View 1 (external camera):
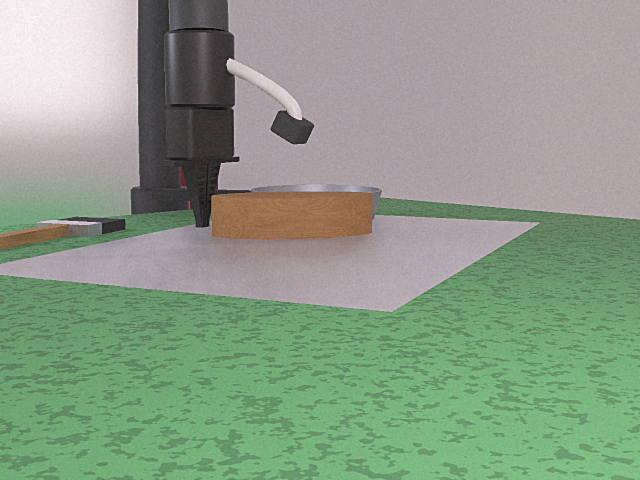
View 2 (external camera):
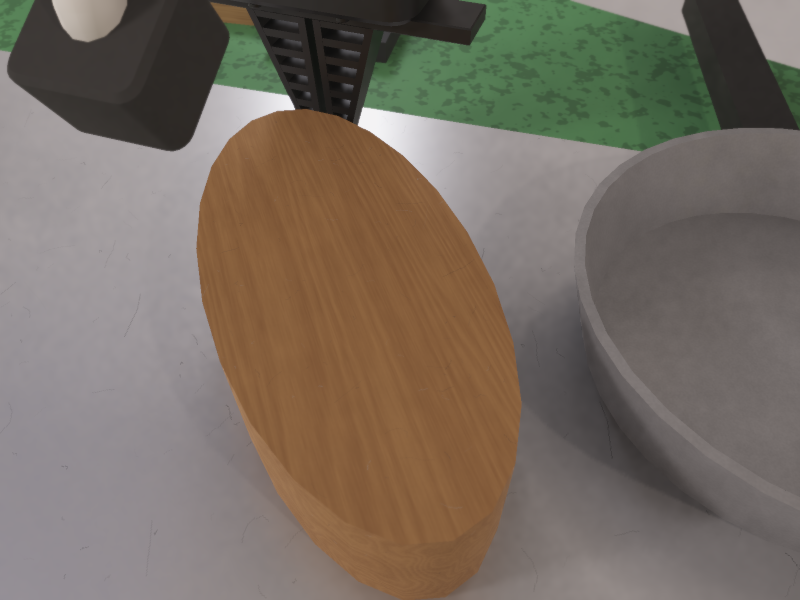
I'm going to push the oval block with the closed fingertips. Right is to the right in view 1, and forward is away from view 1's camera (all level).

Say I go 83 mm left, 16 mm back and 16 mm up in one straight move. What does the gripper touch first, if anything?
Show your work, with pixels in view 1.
Path of the gripper's tip: (202, 226) to (123, 213)
Height above the table: 7 mm to 24 mm
Nothing is in the way.
Answer: Nothing
